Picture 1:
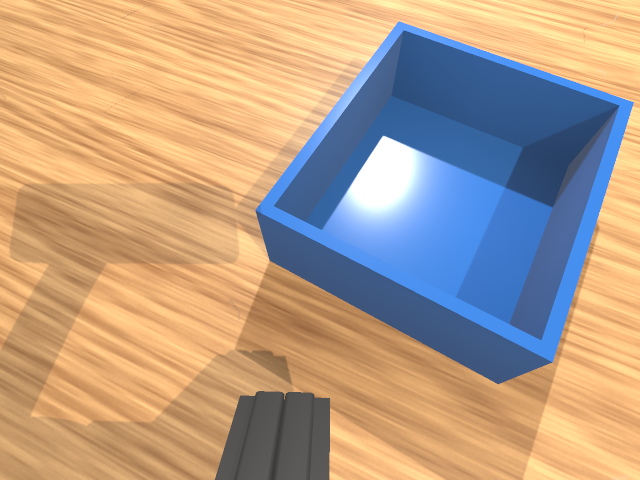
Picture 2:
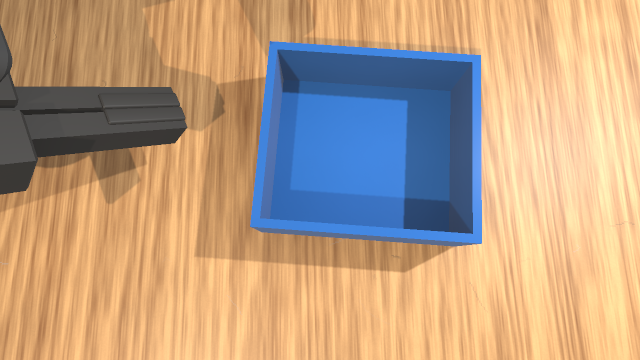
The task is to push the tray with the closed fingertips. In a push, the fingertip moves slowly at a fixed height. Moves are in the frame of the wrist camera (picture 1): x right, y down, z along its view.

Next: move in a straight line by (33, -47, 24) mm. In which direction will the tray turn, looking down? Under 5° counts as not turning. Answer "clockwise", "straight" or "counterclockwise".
straight

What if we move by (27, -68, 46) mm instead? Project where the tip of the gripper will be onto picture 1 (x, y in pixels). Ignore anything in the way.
(368, 179)

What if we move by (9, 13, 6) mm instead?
(321, 458)

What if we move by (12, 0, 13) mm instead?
(332, 400)

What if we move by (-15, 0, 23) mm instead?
(241, 388)
